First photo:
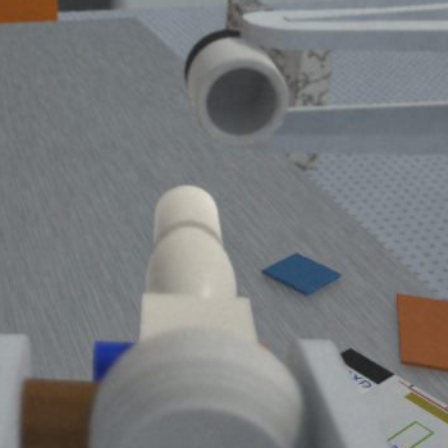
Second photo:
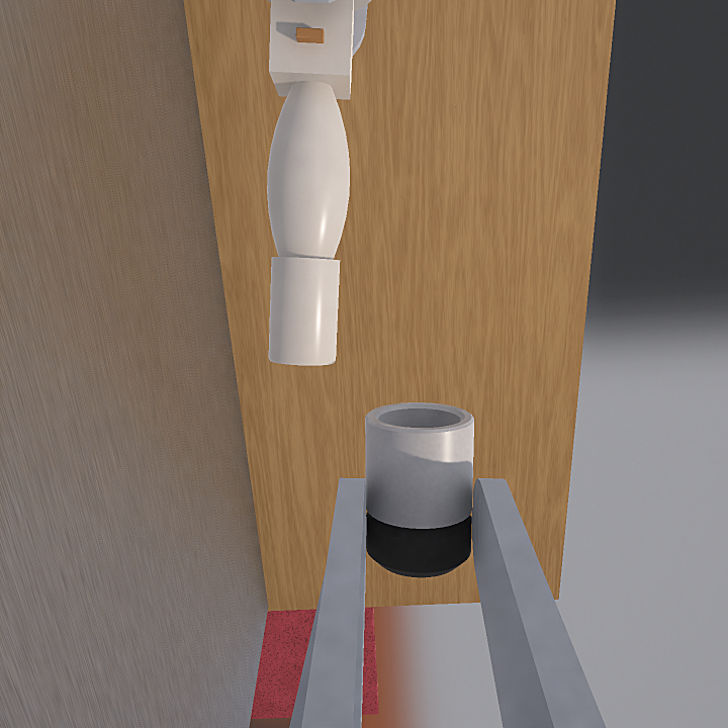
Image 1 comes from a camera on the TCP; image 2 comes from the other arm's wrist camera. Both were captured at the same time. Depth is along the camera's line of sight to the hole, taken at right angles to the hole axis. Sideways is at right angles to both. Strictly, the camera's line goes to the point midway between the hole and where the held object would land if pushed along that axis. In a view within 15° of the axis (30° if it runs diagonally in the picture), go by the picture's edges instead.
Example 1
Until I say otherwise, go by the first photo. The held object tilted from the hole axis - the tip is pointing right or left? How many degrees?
Right, 3 degrees
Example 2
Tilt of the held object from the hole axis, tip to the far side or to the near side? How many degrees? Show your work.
If it were straight, the held object would be seen about 26° from end-on
It's seen about 22° from end-on
Its rear end leans 26 - 22 = 4° to the near side, so its tip points to the far side
Answer: Far side, 4 degrees
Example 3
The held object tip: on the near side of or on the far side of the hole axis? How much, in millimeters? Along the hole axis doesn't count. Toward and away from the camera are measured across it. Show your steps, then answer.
The first photo: tip at [186, 213], hole at [242, 103]
The second photo: tip at [302, 361], hole at [419, 415]
Let g be the gap along the axis, d the offset away from the first photo's camera, and s the offset to the right in the first photo
s ≈ -15.8 mm
In the first photo it looks 13.6 mm out along the axis: 0.34 g + 0.93 d + 0.14 s = 13.6
In the second photo it looks 8.7 mm out along the axis: 0.96 g - 0.11 d - 0.24 s = 8.7
Solving: g = 6.8 mm, d = 14.5 mm
Answer: Far side, 14.5 mm
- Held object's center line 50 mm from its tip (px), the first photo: [194, 357]
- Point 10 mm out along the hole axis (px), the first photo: [250, 121]
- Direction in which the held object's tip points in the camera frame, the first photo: [0.09, -0.33, 0.94]
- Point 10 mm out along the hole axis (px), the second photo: [419, 352]
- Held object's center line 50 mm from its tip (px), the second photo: [313, 51]
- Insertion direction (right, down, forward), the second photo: [0.01, 0.98, 0.19]
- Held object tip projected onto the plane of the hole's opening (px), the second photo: [303, 400]
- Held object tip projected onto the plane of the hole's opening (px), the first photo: [182, 198]
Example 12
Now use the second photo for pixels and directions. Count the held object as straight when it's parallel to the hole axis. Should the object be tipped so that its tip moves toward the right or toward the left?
Its tip should move toward the right.
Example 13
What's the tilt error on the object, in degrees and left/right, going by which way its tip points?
3° left
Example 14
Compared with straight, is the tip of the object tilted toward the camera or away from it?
The tip is tilted 4° toward the camera.
